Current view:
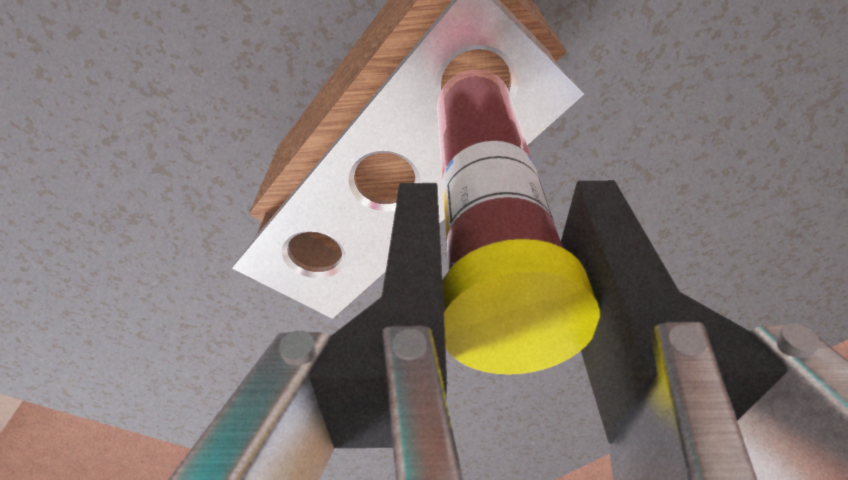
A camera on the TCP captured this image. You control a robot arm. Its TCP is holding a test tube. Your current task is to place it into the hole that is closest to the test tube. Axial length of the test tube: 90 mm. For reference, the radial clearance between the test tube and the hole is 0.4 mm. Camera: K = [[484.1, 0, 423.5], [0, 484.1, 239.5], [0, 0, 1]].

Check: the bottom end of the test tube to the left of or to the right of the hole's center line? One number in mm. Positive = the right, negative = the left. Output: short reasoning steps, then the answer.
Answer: Tip at [473, 104], hole at [476, 87]
Gap along the axis ≈ 12.6 mm
Pushed straight in, it lands at [470, 88]
Its miss has a component of 6.5 px to the left
Scale that way ≈ 3.01 px/mm
Offset = 6.5 / 3.01 = 2.2 mm
Answer: -2.2

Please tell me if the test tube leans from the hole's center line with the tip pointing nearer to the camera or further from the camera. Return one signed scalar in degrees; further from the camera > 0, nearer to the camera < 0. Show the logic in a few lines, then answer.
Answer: If it were straight, the test tube would be seen about 26° from end-on
It's seen about 26° from end-on
Its back end leans 26 - 26 = 0°
Answer: 0

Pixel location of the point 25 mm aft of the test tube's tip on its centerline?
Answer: [481, 143]

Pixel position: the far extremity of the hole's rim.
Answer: [483, 118]

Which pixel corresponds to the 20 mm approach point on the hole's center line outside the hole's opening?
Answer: [482, 114]

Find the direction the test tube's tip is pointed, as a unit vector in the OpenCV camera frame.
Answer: [-0.01, -0.65, 0.76]

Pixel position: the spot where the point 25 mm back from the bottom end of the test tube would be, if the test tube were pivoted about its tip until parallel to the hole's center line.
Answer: [481, 143]

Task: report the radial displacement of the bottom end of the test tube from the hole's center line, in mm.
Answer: 2.2 mm
